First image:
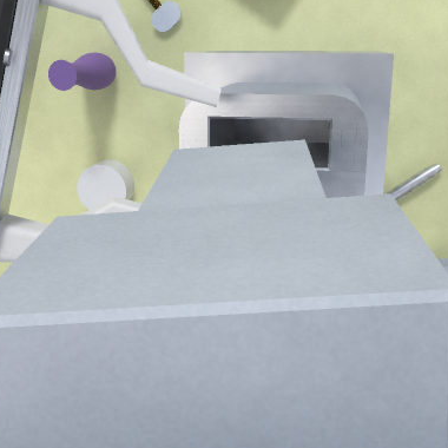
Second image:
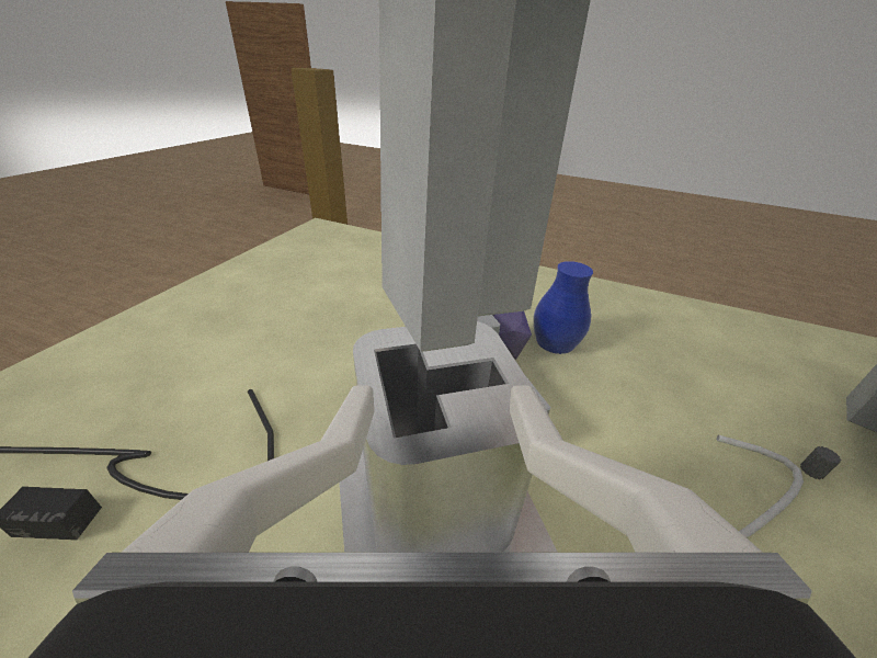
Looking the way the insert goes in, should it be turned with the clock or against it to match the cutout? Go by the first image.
With it
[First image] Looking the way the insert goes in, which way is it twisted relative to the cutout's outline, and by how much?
Counterclockwise, 5°
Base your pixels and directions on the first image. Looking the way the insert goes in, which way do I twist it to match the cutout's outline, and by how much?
Clockwise, 5°
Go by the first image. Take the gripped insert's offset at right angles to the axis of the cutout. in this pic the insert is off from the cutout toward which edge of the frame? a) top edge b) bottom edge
b
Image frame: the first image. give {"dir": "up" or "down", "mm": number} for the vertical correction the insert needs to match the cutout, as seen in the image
{"dir": "up", "mm": 2.8}
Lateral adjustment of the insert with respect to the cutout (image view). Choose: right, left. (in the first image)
Right
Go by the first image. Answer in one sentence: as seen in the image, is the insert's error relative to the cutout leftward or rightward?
Its error is leftward.
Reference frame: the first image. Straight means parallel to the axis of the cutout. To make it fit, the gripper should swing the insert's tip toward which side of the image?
Right
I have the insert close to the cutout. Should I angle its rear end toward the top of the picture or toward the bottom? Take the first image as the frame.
Top
